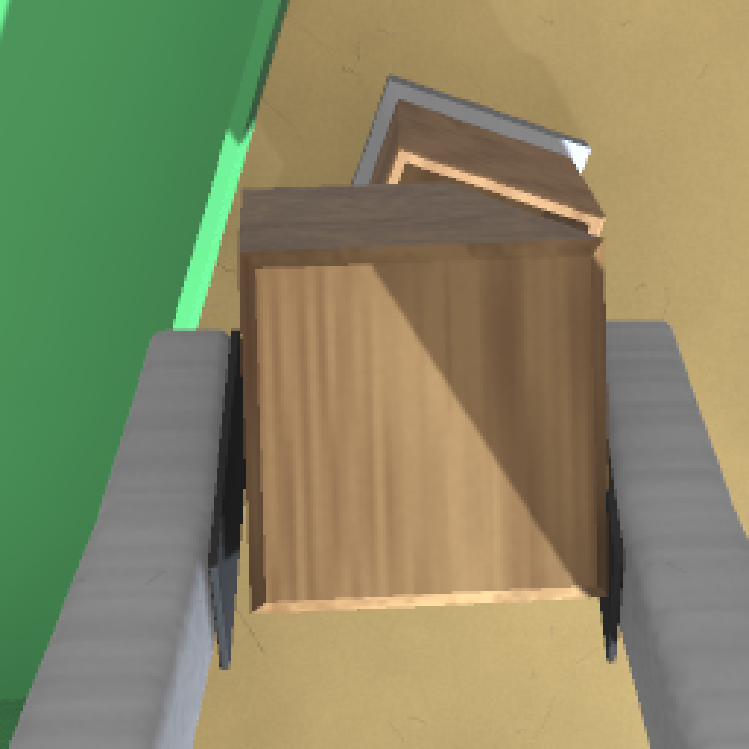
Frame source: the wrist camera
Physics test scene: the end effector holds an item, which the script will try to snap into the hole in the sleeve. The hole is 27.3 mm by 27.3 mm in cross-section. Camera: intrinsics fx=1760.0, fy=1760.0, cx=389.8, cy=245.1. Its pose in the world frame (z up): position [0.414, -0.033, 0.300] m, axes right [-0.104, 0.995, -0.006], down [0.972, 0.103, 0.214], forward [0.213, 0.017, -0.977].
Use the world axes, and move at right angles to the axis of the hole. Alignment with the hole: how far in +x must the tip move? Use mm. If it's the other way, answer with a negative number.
+1.8

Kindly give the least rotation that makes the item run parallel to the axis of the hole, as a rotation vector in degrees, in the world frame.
[4, 8, 0]

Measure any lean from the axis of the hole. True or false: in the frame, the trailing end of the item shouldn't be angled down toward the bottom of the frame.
False

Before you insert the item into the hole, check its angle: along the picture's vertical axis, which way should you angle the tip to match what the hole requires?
Up

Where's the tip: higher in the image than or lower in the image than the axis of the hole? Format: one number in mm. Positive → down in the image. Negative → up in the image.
-3.5

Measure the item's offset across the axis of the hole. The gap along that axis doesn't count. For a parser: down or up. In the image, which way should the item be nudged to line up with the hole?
down

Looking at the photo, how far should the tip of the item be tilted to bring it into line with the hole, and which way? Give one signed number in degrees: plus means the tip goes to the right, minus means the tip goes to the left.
5°

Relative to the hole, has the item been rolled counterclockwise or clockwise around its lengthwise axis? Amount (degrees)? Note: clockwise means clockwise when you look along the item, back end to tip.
Counterclockwise, 20 deg

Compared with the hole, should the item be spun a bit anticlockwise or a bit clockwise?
clockwise

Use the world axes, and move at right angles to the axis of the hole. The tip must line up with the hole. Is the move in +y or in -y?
+y

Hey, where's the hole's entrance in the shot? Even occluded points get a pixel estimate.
(465, 283)

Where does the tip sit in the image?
(348, 288)

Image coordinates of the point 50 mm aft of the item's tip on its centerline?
(376, 337)

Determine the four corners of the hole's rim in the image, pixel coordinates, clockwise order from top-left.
(405, 161), (590, 224), (524, 402), (342, 341)

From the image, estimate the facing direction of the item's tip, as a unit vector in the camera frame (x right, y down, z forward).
[-0.08, -0.08, 0.99]

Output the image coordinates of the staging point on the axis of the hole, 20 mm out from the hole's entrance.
(471, 319)

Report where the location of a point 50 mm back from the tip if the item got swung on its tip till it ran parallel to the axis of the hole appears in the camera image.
(334, 403)

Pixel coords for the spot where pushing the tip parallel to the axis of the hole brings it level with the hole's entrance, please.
(352, 259)
